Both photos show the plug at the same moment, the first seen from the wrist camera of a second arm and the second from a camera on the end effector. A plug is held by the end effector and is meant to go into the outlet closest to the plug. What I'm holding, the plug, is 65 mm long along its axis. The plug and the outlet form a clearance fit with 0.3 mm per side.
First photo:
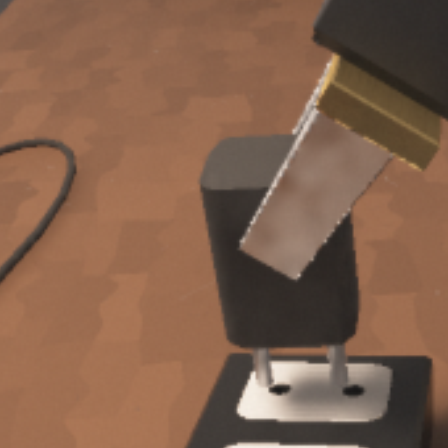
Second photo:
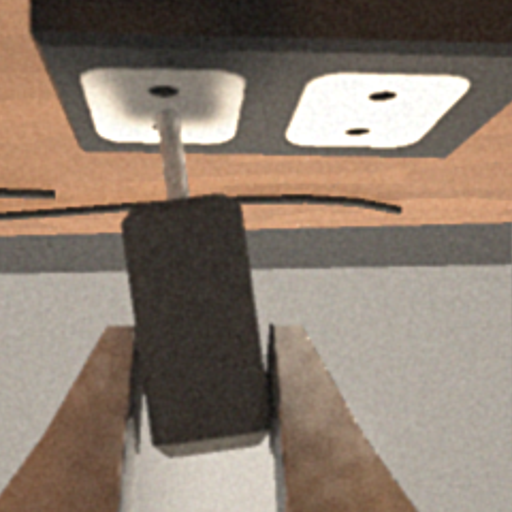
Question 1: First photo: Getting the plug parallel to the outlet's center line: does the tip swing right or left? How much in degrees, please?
3° left

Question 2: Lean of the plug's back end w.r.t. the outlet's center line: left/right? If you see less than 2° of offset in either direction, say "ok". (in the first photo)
left

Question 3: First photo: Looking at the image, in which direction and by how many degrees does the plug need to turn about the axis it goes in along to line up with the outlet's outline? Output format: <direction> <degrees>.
clockwise 3

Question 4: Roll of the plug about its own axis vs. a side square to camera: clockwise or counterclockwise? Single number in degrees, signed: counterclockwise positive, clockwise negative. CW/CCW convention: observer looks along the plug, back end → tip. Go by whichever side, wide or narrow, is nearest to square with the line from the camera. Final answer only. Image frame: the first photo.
-11

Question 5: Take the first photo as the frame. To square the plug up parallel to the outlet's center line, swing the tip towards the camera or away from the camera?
towards
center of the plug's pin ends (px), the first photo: [302, 382]
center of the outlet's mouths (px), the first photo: [316, 390]
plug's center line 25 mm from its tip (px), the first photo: [291, 299]
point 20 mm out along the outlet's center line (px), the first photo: [311, 318]
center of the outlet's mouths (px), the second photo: [164, 111]
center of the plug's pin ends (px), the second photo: [169, 129]
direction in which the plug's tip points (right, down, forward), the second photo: [-0.14, -0.99, 0.00]
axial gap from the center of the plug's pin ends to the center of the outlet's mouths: 2.5 mm
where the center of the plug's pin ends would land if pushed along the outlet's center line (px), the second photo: [169, 117]
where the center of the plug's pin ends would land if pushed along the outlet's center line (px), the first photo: [303, 391]

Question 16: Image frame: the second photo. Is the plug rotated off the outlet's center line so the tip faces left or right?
left

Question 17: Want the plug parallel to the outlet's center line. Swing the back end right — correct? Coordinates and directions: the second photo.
no
